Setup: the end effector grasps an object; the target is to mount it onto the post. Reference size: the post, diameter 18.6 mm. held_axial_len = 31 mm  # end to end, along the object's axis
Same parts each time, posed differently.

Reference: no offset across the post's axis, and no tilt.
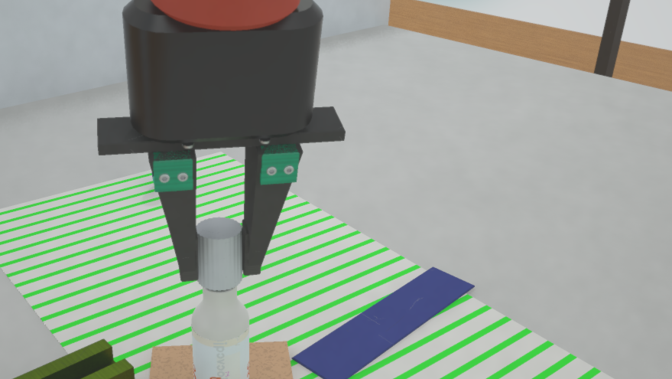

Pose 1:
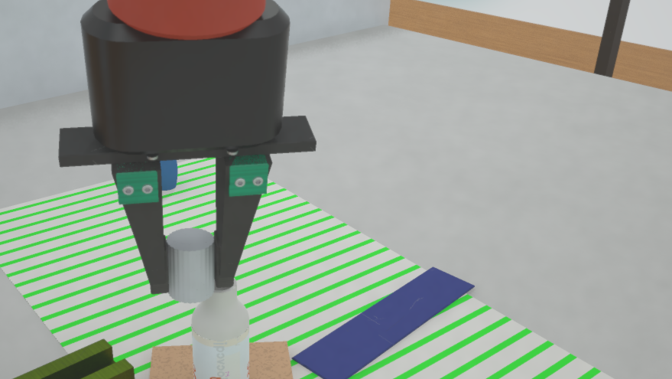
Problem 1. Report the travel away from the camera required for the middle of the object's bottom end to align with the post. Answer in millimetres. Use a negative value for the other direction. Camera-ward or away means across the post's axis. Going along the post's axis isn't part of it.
9.3
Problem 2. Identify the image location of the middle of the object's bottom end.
(191, 290)
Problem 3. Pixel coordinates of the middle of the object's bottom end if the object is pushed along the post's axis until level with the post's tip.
(191, 293)
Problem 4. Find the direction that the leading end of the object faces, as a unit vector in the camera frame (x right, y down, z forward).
[-0.05, 0.89, 0.45]

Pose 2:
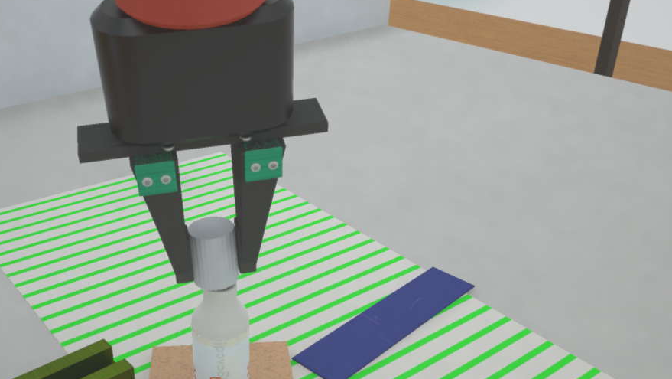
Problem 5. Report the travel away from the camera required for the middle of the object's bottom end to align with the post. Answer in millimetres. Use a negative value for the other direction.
1.6
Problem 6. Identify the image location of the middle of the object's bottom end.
(216, 277)
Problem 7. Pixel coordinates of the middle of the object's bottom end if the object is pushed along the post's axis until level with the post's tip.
(216, 284)
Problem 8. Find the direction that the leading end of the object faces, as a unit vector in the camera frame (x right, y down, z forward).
[0.05, 0.88, 0.46]

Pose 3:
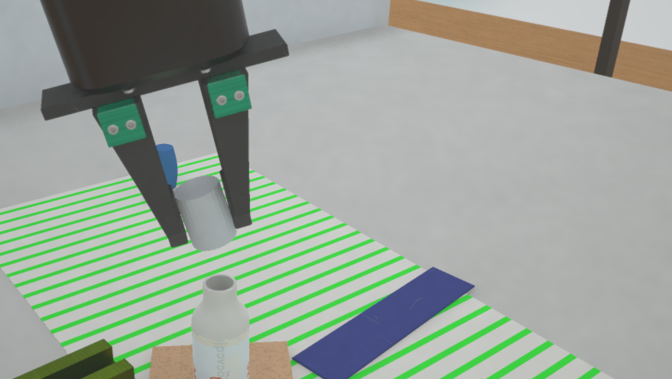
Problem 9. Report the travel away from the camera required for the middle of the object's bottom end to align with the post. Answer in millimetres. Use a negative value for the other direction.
-1.3
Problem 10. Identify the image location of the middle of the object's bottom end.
(214, 237)
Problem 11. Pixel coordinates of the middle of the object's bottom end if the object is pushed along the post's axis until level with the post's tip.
(215, 281)
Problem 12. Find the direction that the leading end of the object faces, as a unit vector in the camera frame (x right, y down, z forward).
[0.26, 0.83, 0.49]

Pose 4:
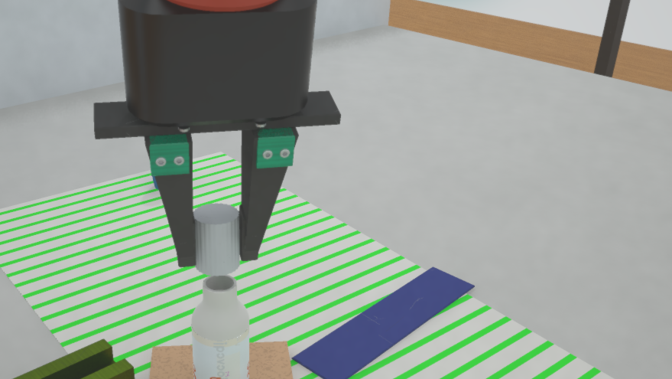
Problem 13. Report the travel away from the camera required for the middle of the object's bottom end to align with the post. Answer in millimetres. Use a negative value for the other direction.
-5.0
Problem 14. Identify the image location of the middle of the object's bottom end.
(217, 264)
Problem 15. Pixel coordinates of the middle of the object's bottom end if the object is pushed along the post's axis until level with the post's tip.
(217, 277)
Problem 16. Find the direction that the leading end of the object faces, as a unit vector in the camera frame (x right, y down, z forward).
[-0.02, 0.89, 0.46]

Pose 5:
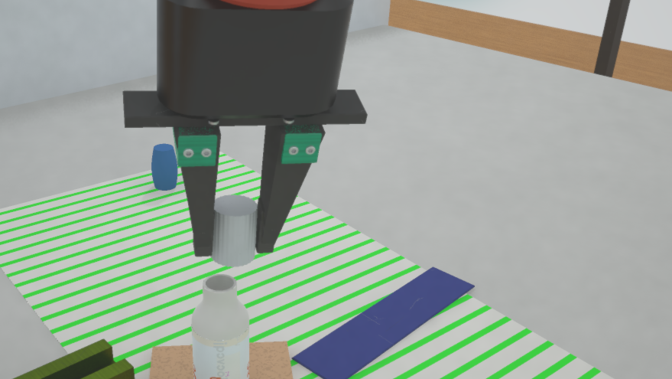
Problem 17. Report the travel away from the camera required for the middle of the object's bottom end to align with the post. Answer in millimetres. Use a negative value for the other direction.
-9.5
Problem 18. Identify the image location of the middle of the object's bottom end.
(232, 254)
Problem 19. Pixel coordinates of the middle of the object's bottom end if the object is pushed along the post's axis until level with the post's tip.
(232, 273)
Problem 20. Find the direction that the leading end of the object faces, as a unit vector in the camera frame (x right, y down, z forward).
[-0.07, 0.88, 0.47]

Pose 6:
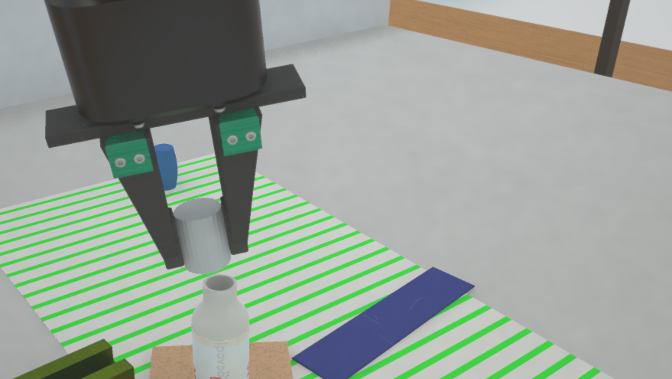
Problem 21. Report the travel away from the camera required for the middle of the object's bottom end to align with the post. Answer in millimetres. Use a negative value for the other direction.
8.6
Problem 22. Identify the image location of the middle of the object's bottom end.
(207, 261)
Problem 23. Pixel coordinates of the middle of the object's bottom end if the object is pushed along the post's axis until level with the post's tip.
(208, 292)
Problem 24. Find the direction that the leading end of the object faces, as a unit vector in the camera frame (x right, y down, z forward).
[0.13, 0.88, 0.47]

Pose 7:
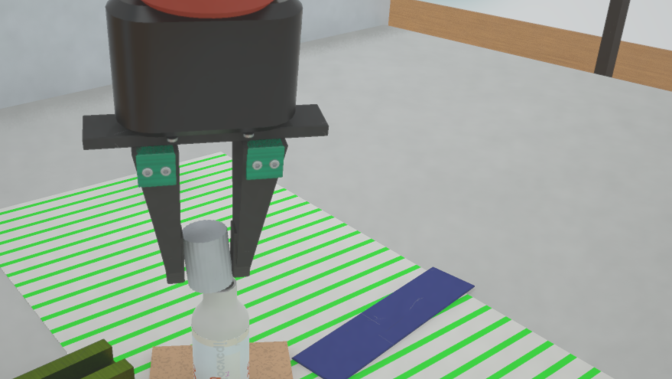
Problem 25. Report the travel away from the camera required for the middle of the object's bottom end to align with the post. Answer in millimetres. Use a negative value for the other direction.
0.7
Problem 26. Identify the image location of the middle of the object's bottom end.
(210, 280)
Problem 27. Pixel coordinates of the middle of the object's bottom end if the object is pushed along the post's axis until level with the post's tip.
(210, 283)
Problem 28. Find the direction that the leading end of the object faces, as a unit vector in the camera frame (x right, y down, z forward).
[0.07, 0.88, 0.47]
